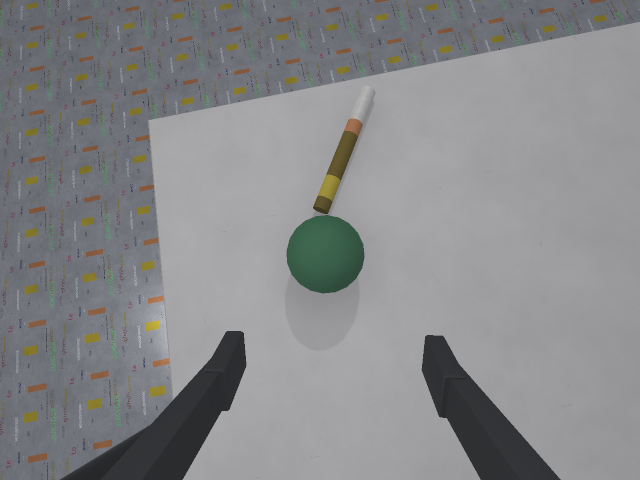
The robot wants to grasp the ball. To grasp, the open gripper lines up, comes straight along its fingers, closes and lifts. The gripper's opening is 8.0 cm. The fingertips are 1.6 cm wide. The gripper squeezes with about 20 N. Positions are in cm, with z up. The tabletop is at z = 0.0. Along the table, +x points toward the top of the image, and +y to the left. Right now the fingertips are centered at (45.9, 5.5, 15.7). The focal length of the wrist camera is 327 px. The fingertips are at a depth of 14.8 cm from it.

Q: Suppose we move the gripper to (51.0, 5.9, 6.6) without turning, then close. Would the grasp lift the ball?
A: No.

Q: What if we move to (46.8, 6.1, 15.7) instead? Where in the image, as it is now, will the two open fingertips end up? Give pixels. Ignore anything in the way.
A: (234, 329) and (409, 333)

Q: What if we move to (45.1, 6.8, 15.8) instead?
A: (214, 368) and (394, 373)

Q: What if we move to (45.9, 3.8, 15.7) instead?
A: (282, 349) and (461, 353)

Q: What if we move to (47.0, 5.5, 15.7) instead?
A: (246, 325) and (421, 328)

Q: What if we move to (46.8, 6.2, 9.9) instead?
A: (259, 325) and (386, 328)

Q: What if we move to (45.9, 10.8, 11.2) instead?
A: (177, 340) and (311, 343)

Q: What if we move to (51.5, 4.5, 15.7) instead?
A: (270, 229) and (435, 230)

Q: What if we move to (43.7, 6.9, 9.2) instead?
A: (248, 374) and (375, 377)
